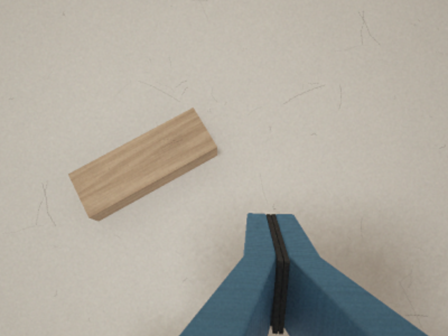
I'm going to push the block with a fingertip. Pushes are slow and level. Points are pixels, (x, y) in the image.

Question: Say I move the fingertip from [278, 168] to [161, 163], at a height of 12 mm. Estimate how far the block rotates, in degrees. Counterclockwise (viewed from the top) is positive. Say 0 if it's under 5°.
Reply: 24
